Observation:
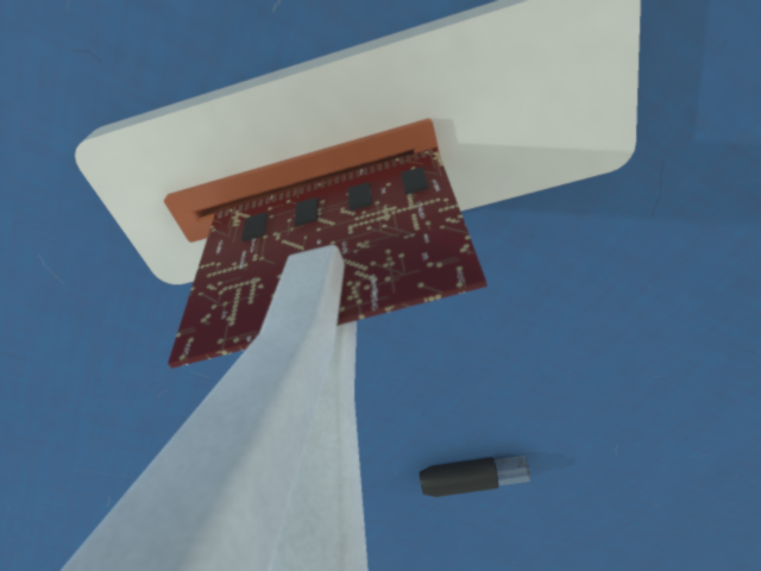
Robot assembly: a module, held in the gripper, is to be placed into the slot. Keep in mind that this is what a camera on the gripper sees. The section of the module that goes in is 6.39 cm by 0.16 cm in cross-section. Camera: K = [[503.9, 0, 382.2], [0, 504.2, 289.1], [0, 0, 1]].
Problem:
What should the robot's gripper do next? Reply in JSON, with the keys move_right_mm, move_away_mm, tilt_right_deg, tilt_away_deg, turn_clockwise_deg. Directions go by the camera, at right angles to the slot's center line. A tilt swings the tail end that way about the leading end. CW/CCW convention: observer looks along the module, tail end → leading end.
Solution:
{"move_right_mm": -5.7, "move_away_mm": 3.0, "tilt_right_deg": -3, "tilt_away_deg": -2, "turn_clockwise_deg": 0}

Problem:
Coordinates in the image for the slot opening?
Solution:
(302, 186)

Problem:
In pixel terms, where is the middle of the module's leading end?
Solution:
(324, 182)

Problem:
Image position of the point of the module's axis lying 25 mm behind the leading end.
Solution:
(323, 234)

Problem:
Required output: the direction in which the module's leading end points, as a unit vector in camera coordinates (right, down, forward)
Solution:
[-0.08, -0.65, 0.75]

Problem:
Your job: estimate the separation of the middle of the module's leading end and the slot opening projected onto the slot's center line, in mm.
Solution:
1.1 mm

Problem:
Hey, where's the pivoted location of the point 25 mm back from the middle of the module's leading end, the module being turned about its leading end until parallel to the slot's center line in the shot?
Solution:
(318, 230)

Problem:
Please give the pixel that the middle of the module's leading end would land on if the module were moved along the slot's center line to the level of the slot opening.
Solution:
(324, 180)
